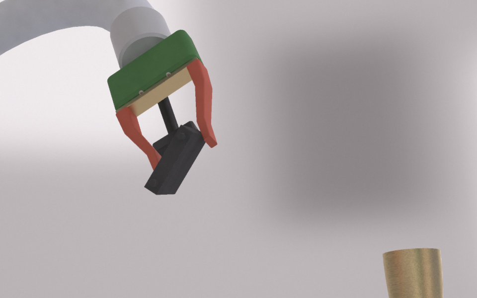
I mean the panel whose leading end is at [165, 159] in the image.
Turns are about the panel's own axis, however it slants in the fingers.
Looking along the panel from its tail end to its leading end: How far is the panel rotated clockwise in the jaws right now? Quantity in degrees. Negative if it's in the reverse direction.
27
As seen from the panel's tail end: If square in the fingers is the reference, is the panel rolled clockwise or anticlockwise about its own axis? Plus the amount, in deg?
27 degrees clockwise
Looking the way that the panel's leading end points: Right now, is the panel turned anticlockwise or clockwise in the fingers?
clockwise
